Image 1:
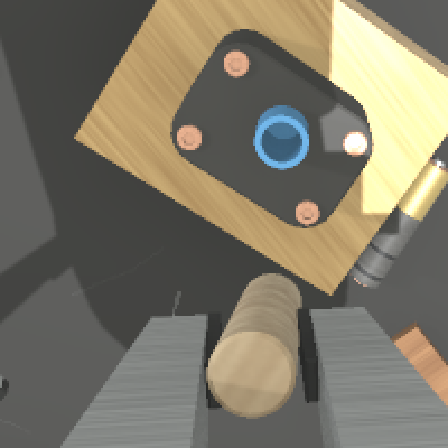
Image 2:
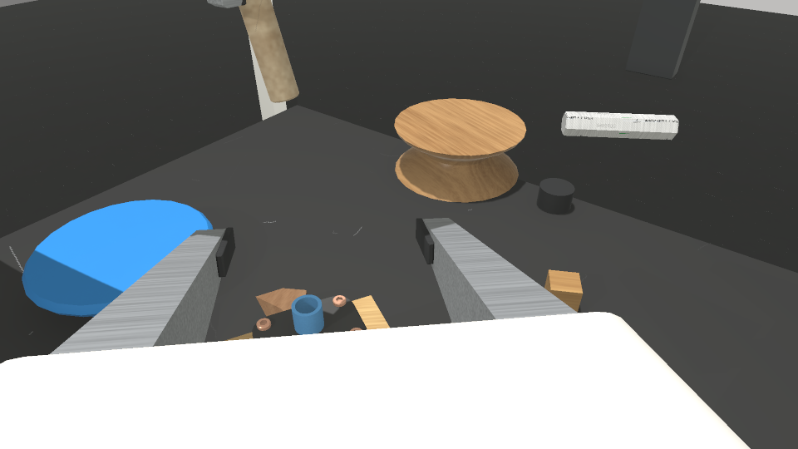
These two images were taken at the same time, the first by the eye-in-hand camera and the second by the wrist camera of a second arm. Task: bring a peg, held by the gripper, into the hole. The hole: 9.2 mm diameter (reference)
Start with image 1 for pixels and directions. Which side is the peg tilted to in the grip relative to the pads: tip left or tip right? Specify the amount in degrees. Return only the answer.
3 degrees right
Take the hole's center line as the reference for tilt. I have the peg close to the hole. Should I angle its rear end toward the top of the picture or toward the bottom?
Bottom
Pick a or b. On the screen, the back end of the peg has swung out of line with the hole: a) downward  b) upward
b
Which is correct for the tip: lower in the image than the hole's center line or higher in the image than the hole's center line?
lower
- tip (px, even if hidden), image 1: (272, 302)
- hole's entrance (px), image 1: (281, 142)
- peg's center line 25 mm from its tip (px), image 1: (264, 330)
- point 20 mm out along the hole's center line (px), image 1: (279, 164)
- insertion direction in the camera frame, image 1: [-0.09, -0.38, 0.92]
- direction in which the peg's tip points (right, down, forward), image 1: [-0.09, -0.15, 0.99]
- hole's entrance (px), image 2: (306, 305)
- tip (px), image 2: (285, 98)
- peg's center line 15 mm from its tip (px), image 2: (269, 47)
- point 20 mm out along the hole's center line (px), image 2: (301, 267)
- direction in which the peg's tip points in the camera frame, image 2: [0.21, 0.86, 0.47]
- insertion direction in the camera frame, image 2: [0.00, 0.81, 0.59]
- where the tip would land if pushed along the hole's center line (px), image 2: (313, 308)
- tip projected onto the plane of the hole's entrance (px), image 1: (282, 157)
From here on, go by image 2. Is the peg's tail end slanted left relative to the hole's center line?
yes
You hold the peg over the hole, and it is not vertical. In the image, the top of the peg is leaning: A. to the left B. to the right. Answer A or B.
A
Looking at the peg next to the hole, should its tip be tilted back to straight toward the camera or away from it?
Its tip should be tilted back away from the camera.
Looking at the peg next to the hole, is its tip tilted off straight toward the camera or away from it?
Its tip is tilted off toward the camera.
